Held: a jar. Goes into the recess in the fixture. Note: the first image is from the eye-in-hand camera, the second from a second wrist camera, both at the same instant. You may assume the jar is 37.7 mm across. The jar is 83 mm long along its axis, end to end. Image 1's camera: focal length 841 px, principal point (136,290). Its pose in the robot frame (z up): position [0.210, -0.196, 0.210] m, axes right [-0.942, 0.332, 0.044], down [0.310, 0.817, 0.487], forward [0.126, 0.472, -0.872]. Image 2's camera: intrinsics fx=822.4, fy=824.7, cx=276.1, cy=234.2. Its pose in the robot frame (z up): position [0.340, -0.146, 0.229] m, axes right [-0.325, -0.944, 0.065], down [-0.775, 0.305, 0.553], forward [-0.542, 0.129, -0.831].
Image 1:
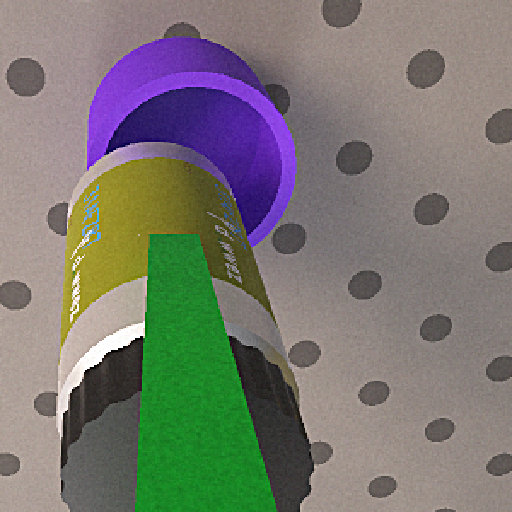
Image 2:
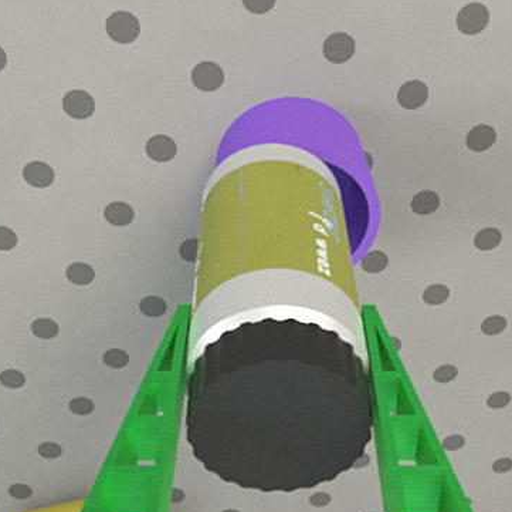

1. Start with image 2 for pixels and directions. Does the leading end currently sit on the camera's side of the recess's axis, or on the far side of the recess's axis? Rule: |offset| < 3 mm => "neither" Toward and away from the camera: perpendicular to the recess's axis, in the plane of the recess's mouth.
camera's side
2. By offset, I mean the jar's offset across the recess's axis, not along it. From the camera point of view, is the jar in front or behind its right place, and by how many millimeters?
In front, 10.2 mm
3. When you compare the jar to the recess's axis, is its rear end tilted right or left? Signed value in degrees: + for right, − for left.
-2
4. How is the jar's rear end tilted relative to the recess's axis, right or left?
left
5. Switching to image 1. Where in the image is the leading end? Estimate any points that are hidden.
(151,217)
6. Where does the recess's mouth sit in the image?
(191,176)
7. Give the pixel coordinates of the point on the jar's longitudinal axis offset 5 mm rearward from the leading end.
(153,227)
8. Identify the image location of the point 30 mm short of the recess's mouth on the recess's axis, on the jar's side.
(207,233)
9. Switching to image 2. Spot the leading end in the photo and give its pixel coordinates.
(271,201)
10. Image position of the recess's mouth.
(298,221)
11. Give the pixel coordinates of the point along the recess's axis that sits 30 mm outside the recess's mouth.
(309,285)
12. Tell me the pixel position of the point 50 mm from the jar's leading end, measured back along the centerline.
(275,319)
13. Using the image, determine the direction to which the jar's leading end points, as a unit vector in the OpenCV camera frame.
[-0.02, -0.56, 0.83]
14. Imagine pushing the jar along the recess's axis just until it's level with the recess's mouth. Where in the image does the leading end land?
(270,194)
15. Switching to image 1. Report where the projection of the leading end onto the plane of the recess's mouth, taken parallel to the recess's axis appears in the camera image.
(150,209)
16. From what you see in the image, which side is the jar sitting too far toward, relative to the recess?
The left
